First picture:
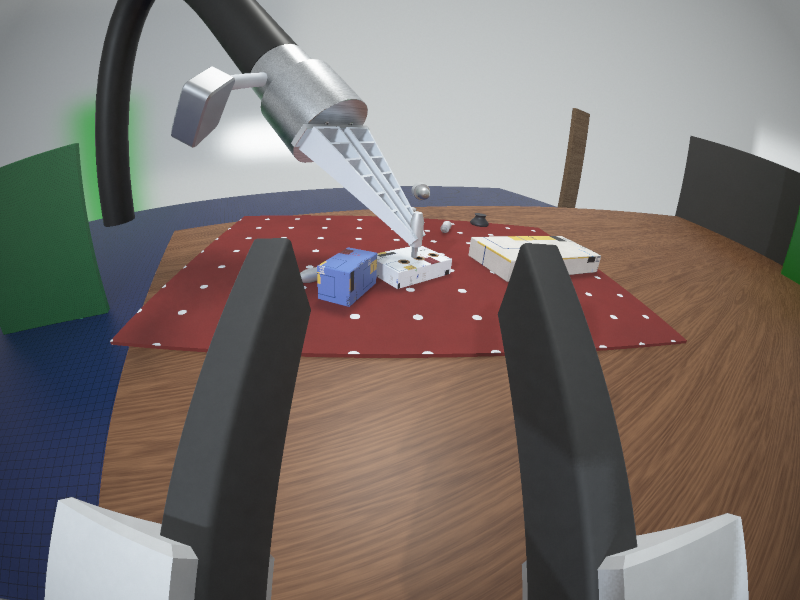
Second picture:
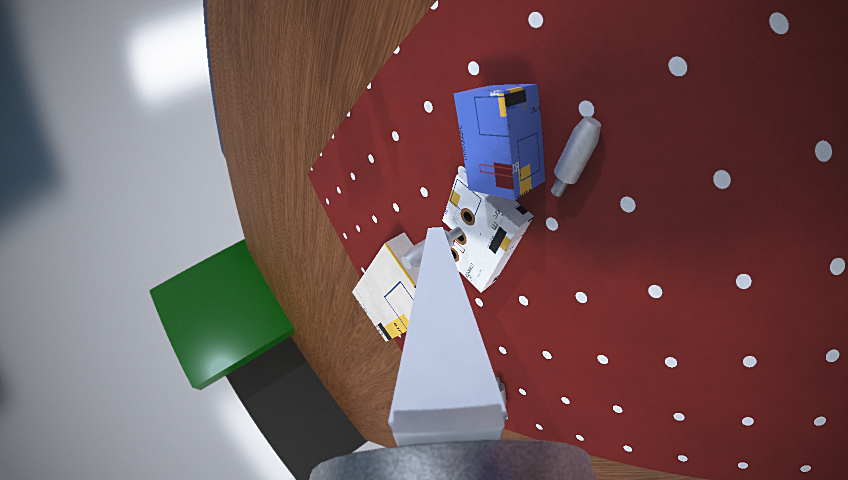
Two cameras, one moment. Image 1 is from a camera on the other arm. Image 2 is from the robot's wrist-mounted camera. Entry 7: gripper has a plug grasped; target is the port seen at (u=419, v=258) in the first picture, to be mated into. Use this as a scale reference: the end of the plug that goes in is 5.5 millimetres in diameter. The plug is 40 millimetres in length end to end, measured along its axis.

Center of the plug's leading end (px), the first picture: x=413, y=257
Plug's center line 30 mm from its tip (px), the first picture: x=417, y=223
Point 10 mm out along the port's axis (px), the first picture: x=420, y=247
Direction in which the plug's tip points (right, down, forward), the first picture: [-0.07, 0.88, 0.47]
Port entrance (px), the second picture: x=459, y=236
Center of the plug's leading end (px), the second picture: x=459, y=230
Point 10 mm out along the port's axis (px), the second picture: x=448, y=244
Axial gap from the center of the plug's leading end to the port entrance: 2.1 mm
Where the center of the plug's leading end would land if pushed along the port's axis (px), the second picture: x=462, y=229
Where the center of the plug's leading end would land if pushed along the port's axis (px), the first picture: x=413, y=259

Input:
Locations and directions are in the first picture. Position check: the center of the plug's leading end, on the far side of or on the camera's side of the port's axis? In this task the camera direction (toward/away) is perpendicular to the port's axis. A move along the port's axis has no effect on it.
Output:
Camera's side

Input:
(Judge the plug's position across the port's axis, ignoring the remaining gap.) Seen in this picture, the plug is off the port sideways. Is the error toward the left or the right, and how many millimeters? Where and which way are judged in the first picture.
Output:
Toward the left, 4.5 mm

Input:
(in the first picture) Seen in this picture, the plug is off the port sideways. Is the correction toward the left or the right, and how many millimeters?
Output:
Toward the right, 4.5 mm

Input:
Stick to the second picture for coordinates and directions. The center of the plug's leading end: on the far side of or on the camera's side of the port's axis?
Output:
Camera's side

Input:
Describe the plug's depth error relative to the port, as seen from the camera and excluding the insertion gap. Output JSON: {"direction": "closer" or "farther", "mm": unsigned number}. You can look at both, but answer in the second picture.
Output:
{"direction": "closer", "mm": 5.8}

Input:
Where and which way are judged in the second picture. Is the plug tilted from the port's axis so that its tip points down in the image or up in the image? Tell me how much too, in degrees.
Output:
Down, 1°
